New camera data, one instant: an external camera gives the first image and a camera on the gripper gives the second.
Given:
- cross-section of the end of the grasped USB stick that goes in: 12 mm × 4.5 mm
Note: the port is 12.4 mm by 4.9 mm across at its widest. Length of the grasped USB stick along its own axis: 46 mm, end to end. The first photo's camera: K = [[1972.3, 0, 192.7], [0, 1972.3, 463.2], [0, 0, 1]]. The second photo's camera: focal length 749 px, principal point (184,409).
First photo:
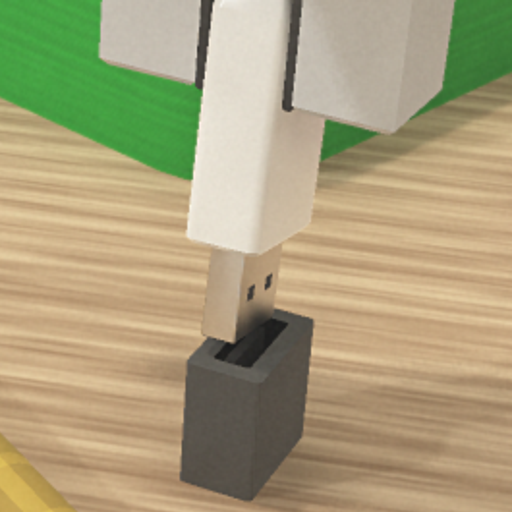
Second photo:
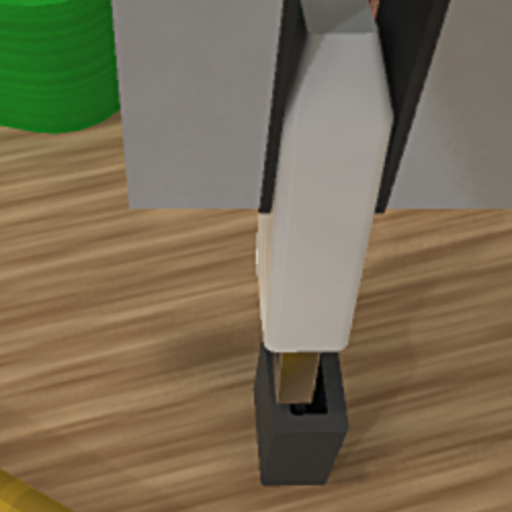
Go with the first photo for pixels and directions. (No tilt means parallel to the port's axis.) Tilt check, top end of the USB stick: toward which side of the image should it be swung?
Left
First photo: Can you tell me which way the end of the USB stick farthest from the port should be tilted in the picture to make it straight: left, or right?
Left
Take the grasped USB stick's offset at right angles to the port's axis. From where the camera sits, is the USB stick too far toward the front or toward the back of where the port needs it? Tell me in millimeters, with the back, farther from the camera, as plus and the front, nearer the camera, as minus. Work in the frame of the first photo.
+0.8 mm
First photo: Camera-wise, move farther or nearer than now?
Nearer
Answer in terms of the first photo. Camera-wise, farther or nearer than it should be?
Farther
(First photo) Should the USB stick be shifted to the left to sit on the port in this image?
No
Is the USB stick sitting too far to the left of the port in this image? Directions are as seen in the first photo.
Yes
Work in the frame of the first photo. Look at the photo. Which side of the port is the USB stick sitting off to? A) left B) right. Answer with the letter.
A
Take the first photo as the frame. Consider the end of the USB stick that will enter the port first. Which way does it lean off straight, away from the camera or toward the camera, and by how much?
Toward the camera, 10°
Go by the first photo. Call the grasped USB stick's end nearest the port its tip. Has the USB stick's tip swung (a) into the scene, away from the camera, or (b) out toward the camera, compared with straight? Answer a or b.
b
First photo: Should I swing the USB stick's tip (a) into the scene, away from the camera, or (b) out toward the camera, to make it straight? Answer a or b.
a
